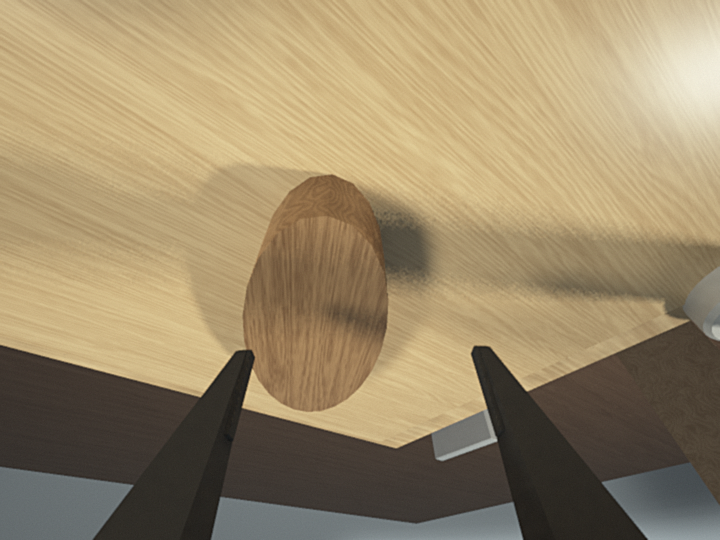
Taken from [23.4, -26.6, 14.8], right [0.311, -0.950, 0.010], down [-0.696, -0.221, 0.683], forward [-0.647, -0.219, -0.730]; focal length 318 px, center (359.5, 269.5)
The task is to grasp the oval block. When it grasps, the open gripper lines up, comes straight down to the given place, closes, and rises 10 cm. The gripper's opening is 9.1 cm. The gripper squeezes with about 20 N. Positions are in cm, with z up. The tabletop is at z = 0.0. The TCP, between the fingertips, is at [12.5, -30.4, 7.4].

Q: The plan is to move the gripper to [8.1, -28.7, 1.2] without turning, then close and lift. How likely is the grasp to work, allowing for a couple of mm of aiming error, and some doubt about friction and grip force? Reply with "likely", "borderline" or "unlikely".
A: borderline

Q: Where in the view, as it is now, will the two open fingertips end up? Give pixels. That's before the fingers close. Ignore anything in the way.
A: [243, 299] and [385, 297]

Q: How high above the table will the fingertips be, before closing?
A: 1.2 cm

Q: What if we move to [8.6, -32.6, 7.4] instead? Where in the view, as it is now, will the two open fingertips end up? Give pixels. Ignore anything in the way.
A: [290, 399] and [467, 396]

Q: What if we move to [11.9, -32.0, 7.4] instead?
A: [289, 365] and [496, 362]
